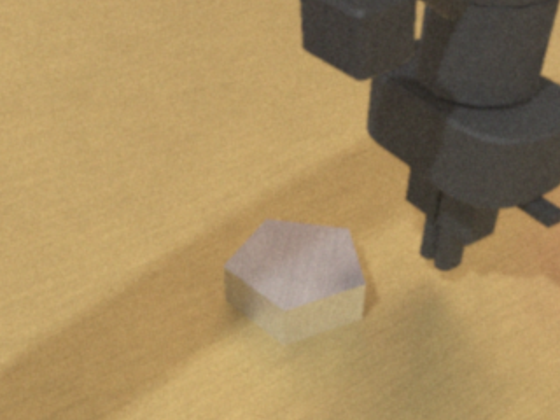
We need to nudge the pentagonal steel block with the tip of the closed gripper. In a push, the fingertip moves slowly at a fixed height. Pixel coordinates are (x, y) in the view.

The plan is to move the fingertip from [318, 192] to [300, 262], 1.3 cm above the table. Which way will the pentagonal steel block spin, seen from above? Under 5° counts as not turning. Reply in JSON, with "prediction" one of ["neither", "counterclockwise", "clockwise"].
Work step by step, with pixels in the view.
In the view, it goes mostly down.
The center of mass is at [297, 277].
The push's line passes through the center of mass.
Pushing down, through the center of mass, slides it with almost no turn.
Answer: {"prediction": "neither"}
